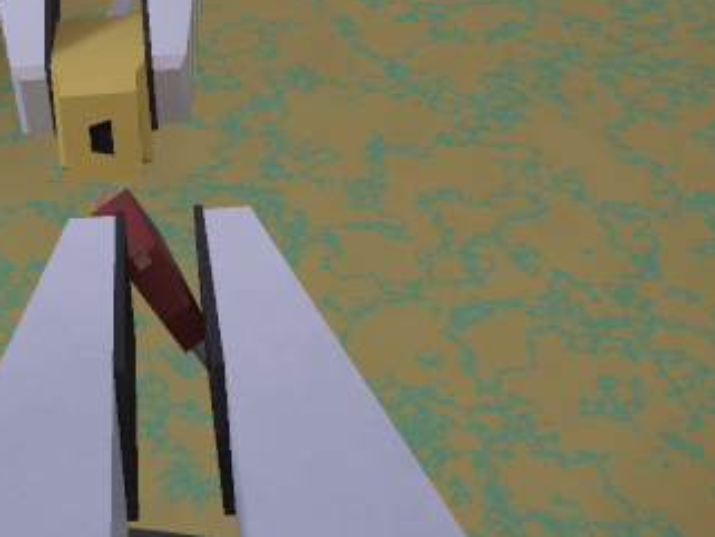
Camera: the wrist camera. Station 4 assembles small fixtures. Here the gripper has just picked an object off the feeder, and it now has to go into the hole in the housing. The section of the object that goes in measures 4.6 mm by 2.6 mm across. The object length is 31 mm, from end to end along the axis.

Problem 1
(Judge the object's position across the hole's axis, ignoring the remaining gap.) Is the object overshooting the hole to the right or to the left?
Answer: right

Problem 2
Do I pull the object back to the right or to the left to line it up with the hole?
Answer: left

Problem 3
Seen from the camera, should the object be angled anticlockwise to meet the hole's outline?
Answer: No

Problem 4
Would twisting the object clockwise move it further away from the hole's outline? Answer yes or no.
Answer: No

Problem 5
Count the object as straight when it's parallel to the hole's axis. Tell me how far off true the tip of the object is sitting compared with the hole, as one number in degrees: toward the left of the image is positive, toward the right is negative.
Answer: 15°

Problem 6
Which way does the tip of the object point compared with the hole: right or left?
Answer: Left
